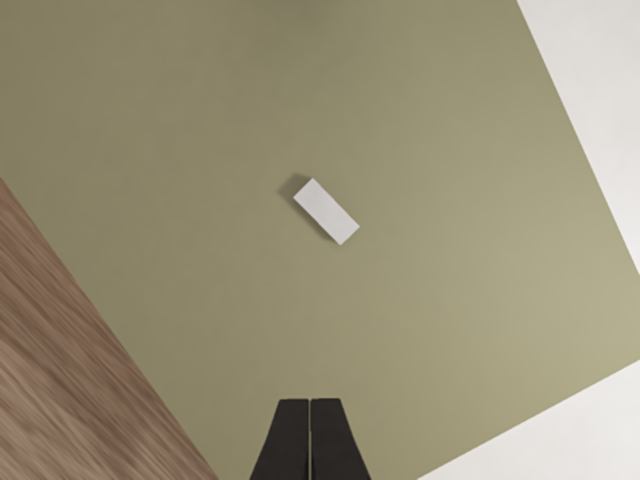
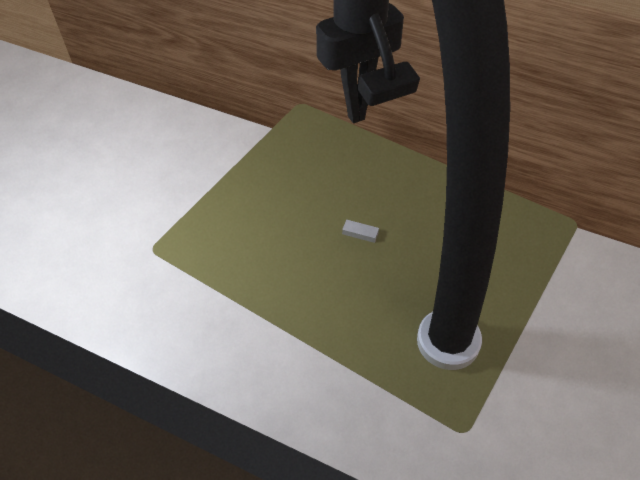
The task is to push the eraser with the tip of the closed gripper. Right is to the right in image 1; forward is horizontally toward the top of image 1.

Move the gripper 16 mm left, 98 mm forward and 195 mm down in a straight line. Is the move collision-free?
Yes.
